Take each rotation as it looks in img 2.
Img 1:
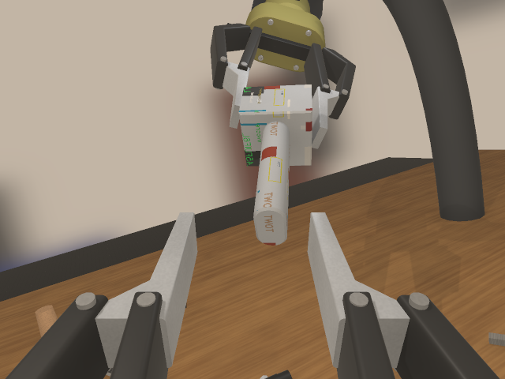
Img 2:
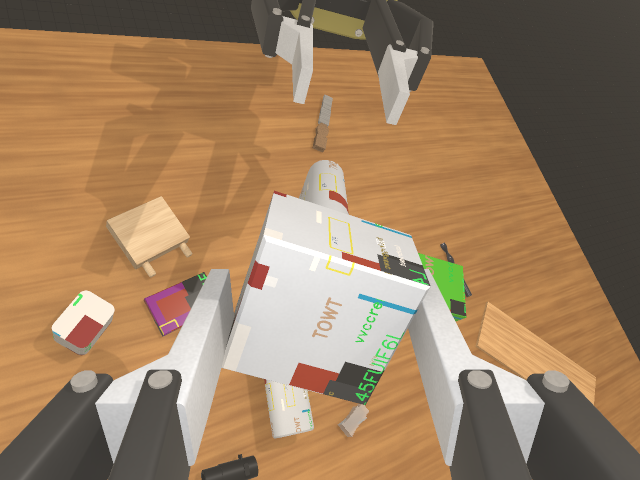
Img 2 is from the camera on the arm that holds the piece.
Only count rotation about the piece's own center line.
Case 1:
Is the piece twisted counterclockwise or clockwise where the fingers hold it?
Clockwise
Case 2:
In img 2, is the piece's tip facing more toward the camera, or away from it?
Away
